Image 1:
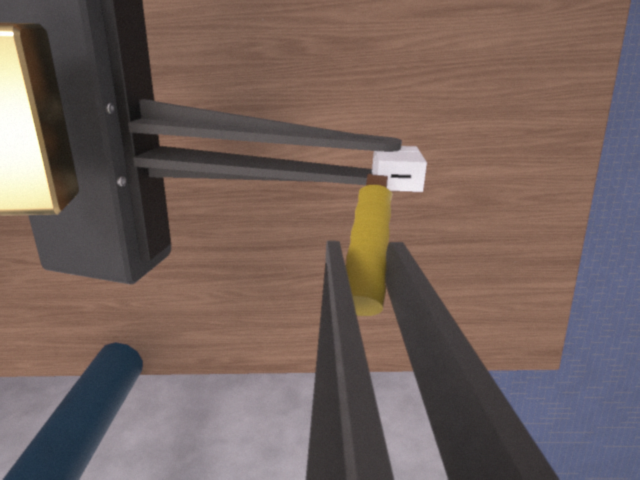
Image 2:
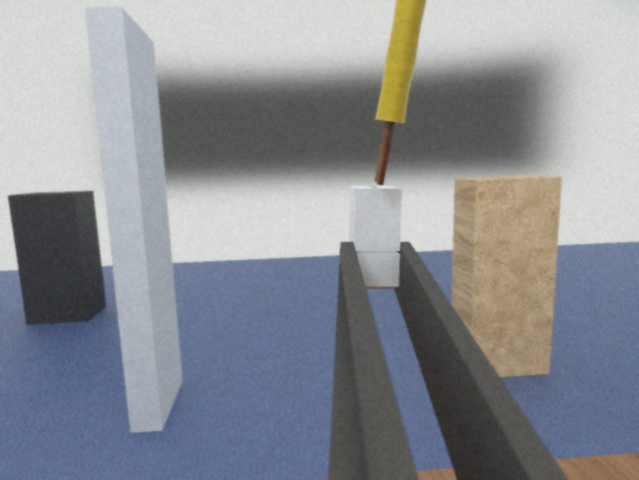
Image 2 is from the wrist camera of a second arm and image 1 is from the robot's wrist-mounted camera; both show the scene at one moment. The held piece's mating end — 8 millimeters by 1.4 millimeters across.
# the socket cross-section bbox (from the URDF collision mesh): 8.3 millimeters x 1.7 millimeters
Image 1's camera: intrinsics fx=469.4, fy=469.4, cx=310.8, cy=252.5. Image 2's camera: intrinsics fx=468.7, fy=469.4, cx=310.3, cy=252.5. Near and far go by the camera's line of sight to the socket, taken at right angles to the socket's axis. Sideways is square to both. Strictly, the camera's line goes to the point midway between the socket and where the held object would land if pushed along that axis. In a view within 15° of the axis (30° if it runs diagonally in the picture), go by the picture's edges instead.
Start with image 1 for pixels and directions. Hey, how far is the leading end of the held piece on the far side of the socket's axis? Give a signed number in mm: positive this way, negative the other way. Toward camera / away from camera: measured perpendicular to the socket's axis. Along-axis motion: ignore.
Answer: -4
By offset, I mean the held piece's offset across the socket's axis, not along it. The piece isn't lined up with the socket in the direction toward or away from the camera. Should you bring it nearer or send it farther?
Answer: Farther
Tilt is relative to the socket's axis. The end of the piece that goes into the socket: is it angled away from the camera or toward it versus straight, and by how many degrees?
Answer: Toward the camera, 4°
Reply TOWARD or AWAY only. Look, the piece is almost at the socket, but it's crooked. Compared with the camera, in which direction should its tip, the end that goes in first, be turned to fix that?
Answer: AWAY
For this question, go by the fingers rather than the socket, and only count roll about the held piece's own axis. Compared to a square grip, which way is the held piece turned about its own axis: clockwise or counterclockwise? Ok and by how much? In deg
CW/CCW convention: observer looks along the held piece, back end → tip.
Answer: counterclockwise, 1 deg
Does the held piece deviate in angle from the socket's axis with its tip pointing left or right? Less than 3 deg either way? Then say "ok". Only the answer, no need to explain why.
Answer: right
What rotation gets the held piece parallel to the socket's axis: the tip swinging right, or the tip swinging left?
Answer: left
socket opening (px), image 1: x=401, y=176
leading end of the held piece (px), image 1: x=377, y=176
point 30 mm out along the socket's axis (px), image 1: x=411, y=202
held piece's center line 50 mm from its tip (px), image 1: x=369, y=242
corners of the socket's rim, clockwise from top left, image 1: x=390, y=173, x=411, y=174, x=411, y=178, x=390, y=177
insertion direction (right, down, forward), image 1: [0.05, -0.44, 0.90]
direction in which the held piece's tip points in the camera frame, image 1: [0.17, -0.55, 0.82]
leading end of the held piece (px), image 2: x=378, y=183
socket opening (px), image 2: x=374, y=187
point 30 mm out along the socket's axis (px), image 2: x=376, y=73
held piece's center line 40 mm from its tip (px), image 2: x=408, y=13
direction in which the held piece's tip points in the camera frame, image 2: [-0.13, 0.95, 0.29]
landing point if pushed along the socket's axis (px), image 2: x=378, y=188
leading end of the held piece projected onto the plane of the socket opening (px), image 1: x=377, y=175
